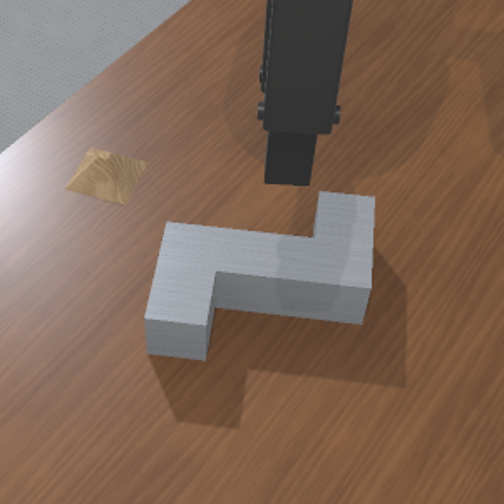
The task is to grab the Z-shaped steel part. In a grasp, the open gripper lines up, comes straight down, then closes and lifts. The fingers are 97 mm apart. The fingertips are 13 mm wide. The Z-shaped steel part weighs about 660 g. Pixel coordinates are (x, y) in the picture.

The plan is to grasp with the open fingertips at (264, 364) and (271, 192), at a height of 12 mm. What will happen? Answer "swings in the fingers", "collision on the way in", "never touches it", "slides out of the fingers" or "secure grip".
secure grip
